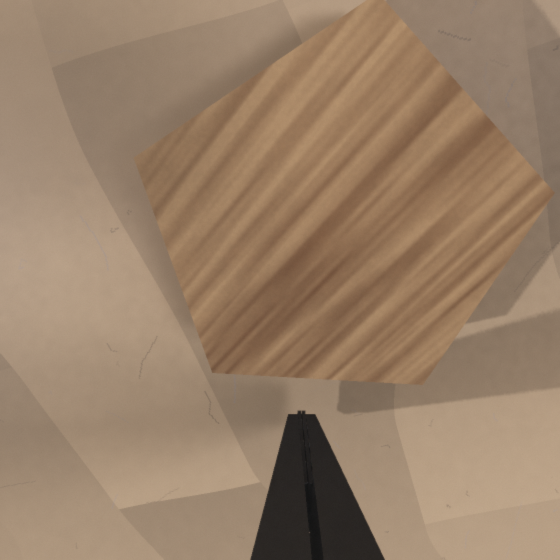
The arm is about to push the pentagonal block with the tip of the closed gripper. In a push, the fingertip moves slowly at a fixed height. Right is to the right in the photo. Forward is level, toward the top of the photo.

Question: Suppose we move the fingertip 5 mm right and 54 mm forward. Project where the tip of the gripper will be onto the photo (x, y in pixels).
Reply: [324, 257]

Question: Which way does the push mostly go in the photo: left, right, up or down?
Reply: up

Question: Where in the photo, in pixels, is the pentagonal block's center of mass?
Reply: [333, 225]

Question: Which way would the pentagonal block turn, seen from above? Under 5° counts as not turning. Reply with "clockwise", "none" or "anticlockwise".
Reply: none

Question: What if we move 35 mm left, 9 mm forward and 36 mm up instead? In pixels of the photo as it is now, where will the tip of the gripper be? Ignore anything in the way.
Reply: [139, 528]

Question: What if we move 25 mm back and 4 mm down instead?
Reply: [297, 481]

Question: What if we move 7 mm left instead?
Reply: [277, 431]

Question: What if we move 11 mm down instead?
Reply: [297, 406]

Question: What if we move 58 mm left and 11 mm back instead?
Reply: [105, 462]
